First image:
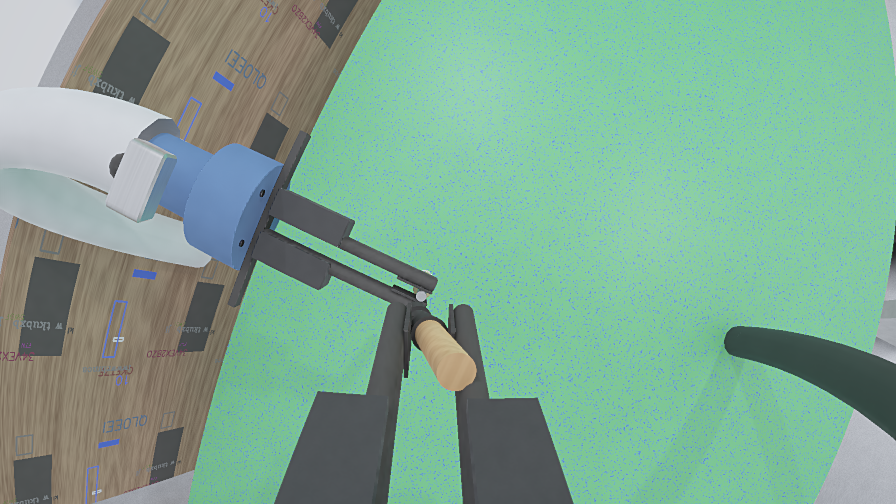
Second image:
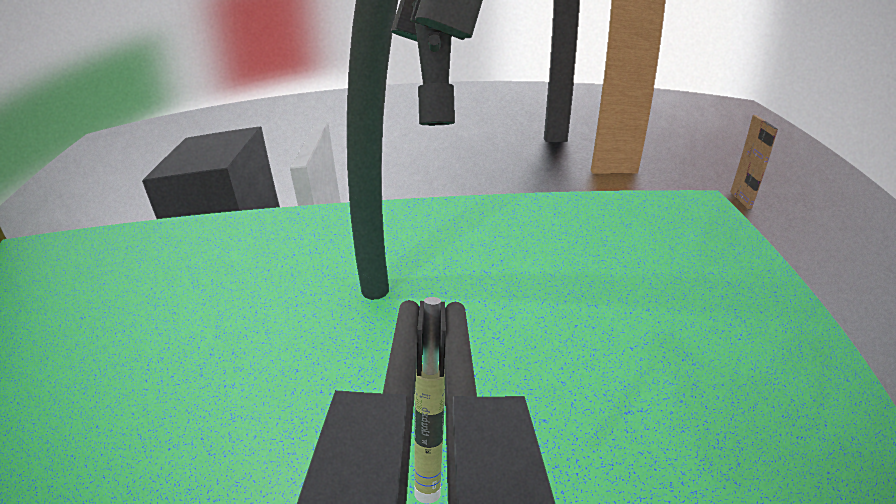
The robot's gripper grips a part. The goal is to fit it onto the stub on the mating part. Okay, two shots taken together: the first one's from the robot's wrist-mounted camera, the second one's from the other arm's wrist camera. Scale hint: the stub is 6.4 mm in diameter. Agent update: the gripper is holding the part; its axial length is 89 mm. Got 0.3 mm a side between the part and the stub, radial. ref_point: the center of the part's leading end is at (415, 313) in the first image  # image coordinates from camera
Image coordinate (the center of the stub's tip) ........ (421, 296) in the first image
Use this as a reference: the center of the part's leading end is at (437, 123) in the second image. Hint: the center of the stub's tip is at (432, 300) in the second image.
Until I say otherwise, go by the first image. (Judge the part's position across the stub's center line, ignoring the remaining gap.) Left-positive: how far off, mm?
1.2 mm
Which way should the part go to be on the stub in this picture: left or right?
right
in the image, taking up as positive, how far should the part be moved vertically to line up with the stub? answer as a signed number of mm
-1.2 mm
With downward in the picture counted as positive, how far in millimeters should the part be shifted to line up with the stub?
+1.2 mm
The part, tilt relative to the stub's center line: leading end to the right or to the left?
Left
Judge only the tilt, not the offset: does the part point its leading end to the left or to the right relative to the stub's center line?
Left
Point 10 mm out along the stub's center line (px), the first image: (420, 298)
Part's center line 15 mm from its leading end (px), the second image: (435, 80)
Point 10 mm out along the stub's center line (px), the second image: (433, 276)
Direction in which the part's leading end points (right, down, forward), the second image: [0.03, 0.98, 0.18]
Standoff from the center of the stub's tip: 65.2 mm
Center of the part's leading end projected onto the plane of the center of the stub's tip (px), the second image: (430, 302)
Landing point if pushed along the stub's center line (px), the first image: (419, 294)
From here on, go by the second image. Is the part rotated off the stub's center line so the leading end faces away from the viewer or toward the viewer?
Toward
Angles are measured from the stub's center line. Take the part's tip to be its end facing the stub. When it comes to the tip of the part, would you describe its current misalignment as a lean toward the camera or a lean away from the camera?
Toward
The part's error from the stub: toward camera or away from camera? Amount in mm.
Toward camera, 1.6 mm.
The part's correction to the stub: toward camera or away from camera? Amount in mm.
Away from camera, 1.6 mm.
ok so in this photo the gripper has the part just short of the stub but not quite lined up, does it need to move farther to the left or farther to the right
farther to the right
